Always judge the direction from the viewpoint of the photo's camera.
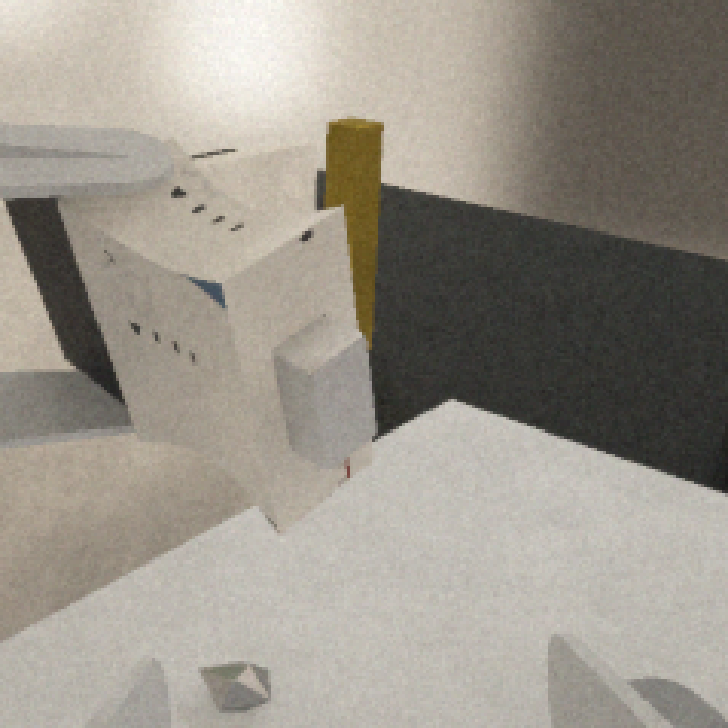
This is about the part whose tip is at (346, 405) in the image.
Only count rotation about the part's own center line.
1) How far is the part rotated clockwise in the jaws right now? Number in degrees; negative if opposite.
-9
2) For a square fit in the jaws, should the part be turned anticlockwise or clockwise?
Clockwise
